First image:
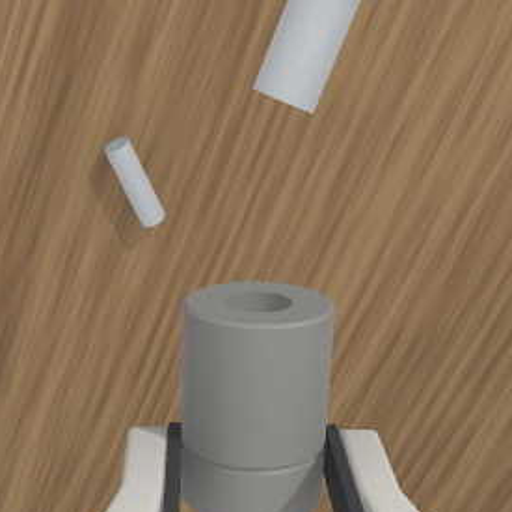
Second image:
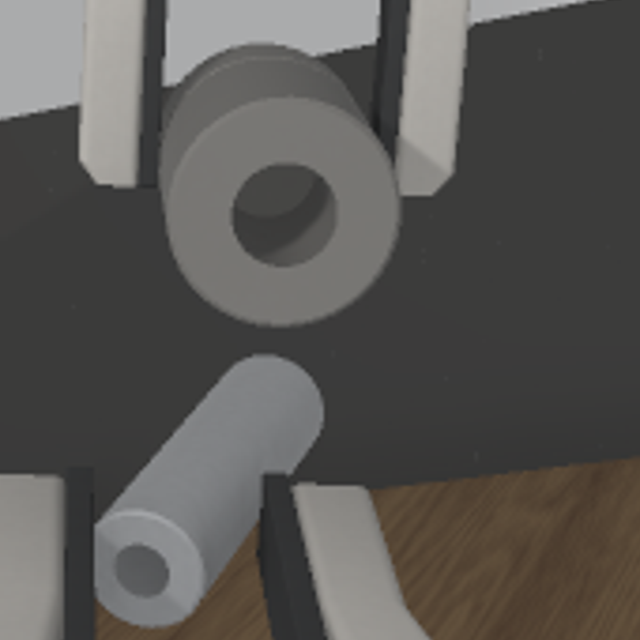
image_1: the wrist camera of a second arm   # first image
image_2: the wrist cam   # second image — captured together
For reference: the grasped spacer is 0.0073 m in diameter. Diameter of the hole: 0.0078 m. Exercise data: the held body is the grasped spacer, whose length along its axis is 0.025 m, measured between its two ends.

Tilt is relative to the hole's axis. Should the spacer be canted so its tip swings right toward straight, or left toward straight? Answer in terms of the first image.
Right

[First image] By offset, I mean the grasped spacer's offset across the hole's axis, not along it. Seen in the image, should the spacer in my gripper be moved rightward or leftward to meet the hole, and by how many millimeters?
Leftward, 2 mm

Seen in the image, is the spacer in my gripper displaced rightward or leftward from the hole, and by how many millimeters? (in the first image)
Rightward, 2 mm

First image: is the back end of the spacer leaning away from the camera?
yes

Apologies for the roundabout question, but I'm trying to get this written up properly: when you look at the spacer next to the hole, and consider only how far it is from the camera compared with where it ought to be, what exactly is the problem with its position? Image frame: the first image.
It's too far from the camera
